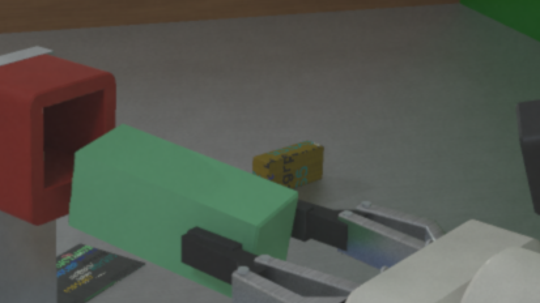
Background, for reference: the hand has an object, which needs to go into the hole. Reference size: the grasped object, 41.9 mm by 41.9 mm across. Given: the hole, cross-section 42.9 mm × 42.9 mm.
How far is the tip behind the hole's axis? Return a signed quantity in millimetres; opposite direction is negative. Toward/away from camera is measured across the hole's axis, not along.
8
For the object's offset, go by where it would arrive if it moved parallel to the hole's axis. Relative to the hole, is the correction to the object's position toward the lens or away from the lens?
Toward the lens
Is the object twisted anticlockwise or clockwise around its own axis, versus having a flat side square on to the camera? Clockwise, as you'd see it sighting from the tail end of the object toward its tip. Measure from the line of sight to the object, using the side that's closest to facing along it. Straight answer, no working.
anticlockwise
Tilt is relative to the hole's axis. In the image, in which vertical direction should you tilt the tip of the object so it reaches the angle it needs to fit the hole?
Down
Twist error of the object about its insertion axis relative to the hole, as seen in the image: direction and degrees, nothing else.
counterclockwise 2°
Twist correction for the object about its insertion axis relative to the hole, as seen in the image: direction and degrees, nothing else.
clockwise 2°
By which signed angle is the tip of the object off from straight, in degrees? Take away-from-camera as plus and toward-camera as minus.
-15°
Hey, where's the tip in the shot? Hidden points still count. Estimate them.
[94, 173]
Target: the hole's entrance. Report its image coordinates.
[75, 139]
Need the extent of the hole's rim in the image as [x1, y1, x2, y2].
[44, 89, 105, 189]
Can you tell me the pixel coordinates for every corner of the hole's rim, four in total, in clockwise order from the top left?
[44, 108], [105, 89], [105, 167], [45, 189]
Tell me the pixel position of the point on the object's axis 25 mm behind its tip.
[135, 190]
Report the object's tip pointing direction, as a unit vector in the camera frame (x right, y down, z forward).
[-0.81, -0.31, 0.50]
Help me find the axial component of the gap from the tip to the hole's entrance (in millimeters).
12
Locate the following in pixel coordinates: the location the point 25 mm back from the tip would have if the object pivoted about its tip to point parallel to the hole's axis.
[129, 186]
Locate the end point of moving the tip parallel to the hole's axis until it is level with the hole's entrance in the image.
[77, 166]
